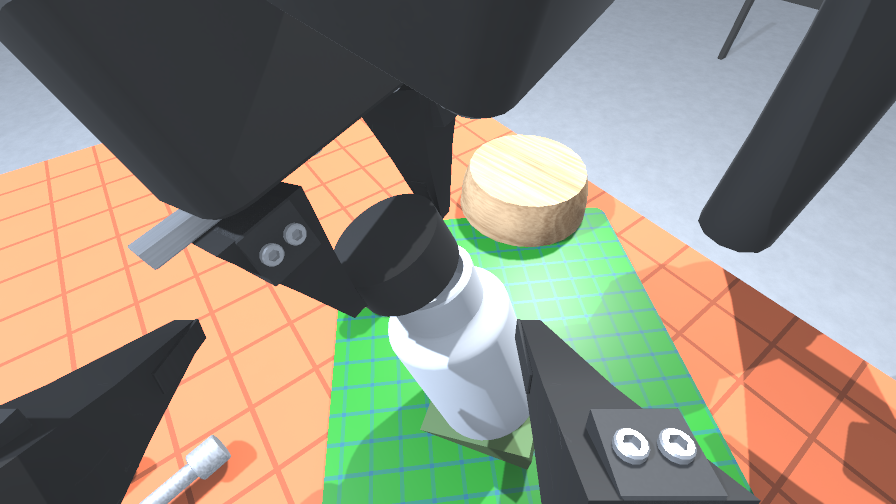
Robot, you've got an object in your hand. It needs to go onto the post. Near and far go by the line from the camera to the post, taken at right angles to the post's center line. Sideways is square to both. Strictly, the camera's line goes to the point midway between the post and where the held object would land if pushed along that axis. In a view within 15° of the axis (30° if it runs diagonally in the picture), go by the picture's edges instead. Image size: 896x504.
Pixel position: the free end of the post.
[426, 274]
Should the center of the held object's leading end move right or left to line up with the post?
right
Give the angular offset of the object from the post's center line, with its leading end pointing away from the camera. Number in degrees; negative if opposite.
2
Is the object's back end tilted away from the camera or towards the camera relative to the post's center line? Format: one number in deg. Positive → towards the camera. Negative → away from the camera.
2
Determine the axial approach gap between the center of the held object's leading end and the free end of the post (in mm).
6.1
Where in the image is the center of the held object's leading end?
[408, 268]
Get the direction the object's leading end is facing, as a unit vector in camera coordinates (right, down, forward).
[0.41, 0.61, 0.68]
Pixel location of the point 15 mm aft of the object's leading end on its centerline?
[391, 247]
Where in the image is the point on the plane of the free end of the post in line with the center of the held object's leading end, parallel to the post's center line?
[413, 277]
